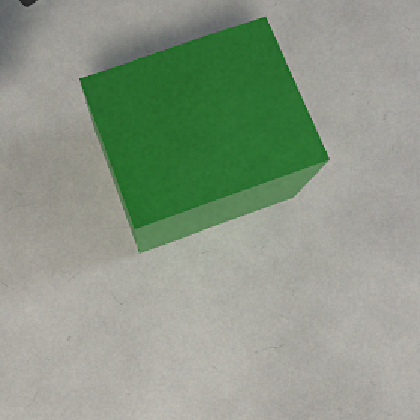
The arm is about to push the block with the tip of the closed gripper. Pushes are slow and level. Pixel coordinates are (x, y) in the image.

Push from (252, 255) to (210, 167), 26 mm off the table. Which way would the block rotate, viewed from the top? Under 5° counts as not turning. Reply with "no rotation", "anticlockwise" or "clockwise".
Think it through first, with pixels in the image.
In the image, it goes mostly up.
The center of mass is at (197, 144). Projected to the push's height, it's at (198, 139).
The push's line passes through the center of mass.
Pushing up, through the center of mass, slides it with almost no turn.
Answer: no rotation
